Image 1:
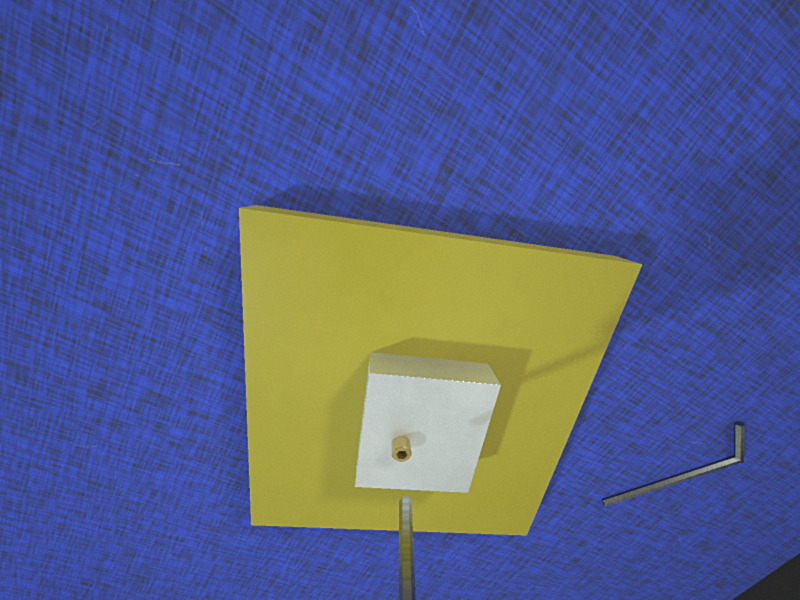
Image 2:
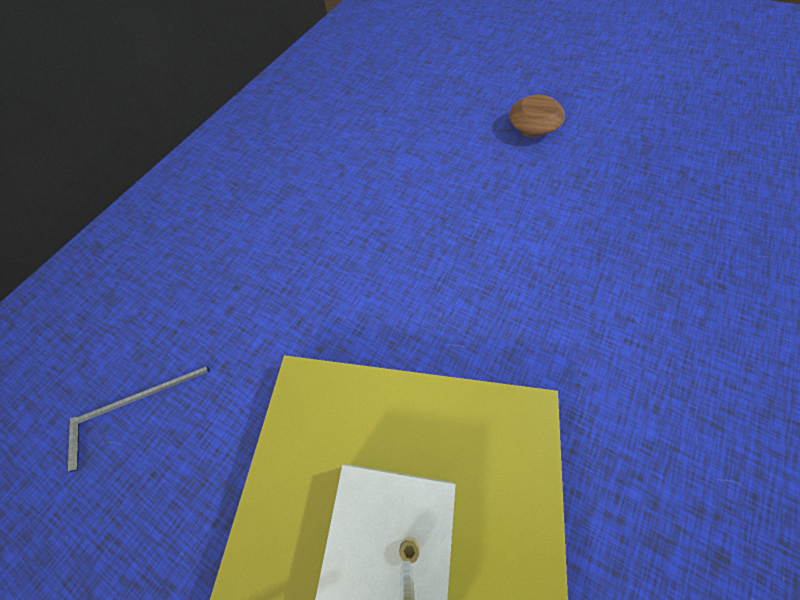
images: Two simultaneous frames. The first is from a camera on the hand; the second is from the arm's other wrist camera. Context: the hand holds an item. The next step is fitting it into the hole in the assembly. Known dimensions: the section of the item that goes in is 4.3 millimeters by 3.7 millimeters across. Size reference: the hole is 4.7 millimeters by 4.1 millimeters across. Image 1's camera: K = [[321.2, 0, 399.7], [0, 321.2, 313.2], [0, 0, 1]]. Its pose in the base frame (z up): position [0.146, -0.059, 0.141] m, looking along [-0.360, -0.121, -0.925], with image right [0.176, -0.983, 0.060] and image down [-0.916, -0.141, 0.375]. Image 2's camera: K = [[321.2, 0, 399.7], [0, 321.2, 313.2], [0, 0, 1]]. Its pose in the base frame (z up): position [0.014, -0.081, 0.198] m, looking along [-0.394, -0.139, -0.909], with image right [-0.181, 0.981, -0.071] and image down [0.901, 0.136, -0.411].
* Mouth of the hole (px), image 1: [401, 454]
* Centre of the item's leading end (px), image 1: [405, 500]
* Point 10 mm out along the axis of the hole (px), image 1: [403, 476]
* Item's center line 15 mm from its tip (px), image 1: [406, 541]
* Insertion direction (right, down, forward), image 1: [-0.06, -0.37, 0.93]
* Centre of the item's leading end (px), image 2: [406, 566]
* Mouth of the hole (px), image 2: [409, 552]
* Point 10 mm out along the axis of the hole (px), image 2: [408, 559]
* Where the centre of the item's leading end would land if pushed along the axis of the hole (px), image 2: [409, 551]
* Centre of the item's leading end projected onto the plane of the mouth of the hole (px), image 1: [401, 455]
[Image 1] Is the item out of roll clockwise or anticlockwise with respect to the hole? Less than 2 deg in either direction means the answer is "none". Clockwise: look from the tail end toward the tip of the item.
Anticlockwise
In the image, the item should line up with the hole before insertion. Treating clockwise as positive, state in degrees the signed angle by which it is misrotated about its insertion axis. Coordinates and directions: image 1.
-9°
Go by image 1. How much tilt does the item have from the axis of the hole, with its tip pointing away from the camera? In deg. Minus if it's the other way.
8
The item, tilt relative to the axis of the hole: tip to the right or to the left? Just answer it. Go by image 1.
Right
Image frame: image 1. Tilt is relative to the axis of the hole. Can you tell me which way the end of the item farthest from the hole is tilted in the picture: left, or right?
Left
